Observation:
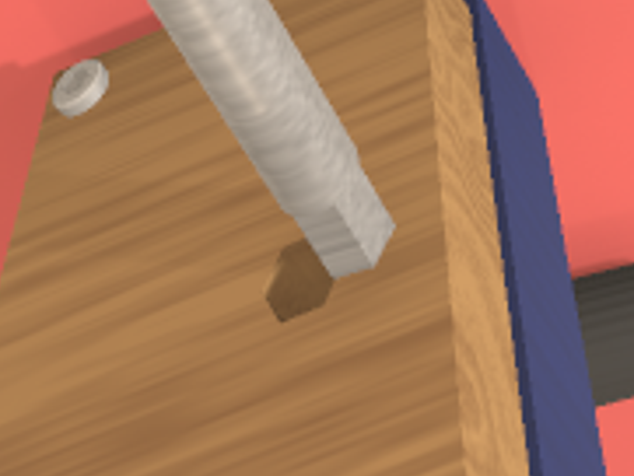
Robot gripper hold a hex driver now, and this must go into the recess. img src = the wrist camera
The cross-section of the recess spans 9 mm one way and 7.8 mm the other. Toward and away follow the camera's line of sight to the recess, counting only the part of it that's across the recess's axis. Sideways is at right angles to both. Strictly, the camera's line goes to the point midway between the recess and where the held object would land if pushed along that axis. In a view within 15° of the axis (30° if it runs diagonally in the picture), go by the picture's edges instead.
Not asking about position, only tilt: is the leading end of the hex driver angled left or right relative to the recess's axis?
left
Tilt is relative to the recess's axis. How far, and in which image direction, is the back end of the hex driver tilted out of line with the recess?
3° to the right
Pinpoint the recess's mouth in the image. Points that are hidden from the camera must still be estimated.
(303, 275)
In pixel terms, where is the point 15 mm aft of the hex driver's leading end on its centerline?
(296, 140)
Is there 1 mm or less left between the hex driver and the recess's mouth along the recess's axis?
yes
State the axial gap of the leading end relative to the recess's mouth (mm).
0.3
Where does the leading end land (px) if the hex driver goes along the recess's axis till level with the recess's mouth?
(359, 242)
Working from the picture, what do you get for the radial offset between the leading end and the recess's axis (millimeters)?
6.2
